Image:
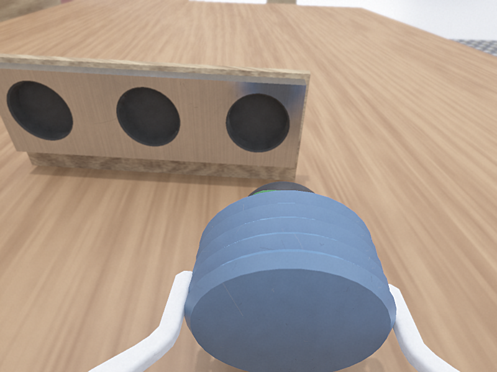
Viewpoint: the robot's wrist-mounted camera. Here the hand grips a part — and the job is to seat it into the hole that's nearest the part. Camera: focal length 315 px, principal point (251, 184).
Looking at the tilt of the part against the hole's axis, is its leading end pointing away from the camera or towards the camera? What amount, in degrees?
0 deg
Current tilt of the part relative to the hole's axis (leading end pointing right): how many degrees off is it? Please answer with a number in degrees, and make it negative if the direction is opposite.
0
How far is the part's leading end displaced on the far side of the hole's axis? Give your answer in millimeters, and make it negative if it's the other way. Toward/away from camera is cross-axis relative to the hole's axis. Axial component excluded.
5.9
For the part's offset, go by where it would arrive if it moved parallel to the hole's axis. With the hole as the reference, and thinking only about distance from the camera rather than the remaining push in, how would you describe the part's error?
Further from the camera than the target
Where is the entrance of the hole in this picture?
(257, 124)
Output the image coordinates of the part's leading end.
(281, 213)
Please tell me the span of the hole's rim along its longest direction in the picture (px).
60
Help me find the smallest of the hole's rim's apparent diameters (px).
55
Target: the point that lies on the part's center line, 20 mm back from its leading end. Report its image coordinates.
(284, 254)
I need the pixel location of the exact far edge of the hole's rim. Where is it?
(258, 151)
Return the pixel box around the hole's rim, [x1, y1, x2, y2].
[227, 95, 288, 151]
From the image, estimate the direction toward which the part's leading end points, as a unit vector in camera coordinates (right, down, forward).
[0.05, -0.59, 0.81]
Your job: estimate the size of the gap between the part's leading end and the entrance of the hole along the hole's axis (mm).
64.6
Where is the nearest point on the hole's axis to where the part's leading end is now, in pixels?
(252, 200)
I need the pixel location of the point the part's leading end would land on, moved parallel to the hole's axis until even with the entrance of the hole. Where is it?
(278, 134)
